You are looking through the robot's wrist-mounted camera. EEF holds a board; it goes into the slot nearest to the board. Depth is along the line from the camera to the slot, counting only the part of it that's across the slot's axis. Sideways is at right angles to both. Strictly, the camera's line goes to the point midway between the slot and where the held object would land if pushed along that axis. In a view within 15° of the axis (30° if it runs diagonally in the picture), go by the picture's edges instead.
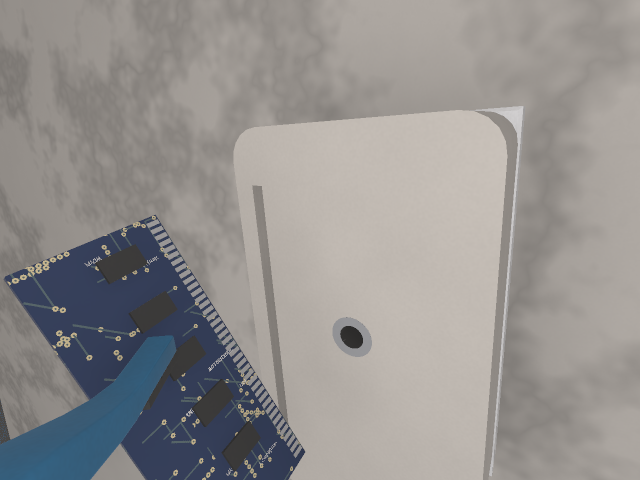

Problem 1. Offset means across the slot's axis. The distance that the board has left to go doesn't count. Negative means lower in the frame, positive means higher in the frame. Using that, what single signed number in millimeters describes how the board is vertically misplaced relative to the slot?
+1.8 mm
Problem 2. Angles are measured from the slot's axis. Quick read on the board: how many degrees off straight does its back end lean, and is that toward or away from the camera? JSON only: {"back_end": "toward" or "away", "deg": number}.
{"back_end": "away", "deg": 5}
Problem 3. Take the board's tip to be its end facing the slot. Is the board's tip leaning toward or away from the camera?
It's leaning toward the camera.
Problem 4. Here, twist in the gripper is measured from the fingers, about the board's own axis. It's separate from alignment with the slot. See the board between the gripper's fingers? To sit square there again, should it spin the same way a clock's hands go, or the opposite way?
It should spin the same way as a clock's hands, by 26°.
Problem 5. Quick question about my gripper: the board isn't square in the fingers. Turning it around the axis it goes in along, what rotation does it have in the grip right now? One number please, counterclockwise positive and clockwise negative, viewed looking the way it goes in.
26°
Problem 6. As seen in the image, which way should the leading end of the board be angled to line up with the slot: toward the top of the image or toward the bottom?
bottom
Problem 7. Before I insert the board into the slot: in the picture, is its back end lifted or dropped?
Dropped
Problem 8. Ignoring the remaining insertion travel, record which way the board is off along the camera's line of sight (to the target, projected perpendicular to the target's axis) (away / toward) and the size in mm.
Away, 2.2 mm
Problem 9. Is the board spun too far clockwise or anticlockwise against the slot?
anticlockwise
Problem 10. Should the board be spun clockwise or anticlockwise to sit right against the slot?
clockwise
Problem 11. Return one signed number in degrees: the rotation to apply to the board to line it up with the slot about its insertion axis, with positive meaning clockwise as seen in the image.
26
